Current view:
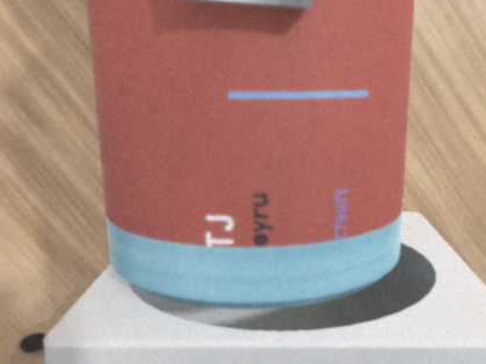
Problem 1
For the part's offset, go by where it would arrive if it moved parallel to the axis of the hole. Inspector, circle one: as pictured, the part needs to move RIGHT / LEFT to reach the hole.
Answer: Right
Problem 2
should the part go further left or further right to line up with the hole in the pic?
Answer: further right
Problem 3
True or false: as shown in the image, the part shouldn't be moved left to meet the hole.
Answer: True
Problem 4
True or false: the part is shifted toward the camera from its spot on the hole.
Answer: False
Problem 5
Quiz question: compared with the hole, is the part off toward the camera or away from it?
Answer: Away from it
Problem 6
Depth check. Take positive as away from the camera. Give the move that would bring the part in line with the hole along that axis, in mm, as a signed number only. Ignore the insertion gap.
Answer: -3.2
